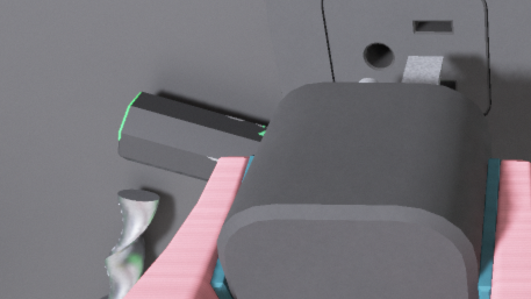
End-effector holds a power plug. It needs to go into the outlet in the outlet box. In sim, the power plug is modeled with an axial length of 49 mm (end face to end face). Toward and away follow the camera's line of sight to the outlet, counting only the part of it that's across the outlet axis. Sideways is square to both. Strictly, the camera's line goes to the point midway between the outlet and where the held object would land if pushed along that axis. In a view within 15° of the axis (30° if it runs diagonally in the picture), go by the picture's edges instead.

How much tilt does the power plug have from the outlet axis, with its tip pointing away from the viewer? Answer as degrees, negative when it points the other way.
-4
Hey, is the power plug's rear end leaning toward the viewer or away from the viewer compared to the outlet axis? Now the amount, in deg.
away, 4°
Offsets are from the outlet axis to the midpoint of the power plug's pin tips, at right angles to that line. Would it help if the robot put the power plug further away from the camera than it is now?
No
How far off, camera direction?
1.3 mm too far from the camera.
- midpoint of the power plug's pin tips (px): (402, 87)
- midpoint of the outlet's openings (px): (409, 57)
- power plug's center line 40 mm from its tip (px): (361, 237)
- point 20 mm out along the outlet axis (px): (392, 109)
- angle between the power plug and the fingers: 11°
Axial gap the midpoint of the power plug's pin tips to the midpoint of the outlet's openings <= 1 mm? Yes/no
no
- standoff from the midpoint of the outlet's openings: 9.6 mm
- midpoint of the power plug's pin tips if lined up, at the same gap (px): (401, 81)
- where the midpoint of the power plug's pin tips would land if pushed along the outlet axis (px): (409, 63)
